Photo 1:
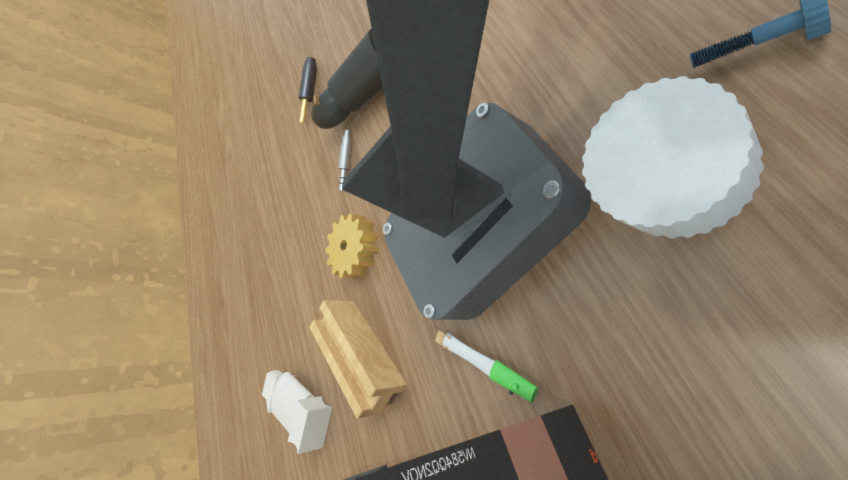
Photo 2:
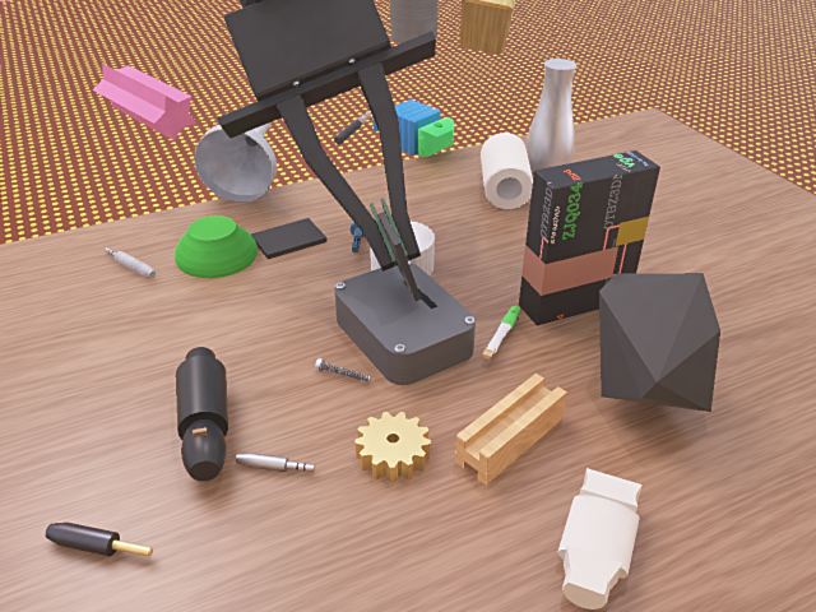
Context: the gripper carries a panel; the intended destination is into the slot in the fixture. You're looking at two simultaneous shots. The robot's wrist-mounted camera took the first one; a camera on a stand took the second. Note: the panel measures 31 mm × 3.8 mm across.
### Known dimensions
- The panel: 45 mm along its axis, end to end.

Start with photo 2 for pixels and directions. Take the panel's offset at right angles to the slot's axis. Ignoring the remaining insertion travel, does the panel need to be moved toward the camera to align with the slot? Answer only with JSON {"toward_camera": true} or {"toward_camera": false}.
{"toward_camera": true}

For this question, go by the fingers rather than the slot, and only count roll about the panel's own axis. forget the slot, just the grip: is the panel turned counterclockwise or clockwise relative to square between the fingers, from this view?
counterclockwise

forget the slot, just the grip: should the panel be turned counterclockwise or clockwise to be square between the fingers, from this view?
clockwise

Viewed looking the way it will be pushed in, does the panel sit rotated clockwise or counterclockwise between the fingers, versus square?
counterclockwise

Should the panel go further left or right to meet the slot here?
right

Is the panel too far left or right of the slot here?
left

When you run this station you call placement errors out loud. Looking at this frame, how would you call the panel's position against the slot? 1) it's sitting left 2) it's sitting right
1

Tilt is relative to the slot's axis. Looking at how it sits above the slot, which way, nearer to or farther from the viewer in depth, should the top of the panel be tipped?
Away from the viewer

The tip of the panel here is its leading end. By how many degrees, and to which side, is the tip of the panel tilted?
15° to the right

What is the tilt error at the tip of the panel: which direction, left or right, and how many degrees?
Right, 15°

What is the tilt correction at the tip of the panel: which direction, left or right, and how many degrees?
Left, 15°

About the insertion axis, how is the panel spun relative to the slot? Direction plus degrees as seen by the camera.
CW 14°

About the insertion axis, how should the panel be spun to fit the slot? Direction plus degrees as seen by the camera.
CCW 14°
